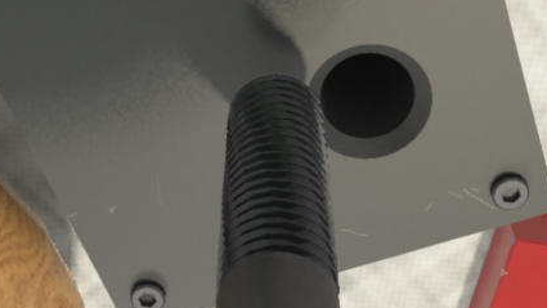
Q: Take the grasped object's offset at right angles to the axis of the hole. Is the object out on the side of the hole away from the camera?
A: No
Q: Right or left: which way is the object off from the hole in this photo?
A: It's off to the left.
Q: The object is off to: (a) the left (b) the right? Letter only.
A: a
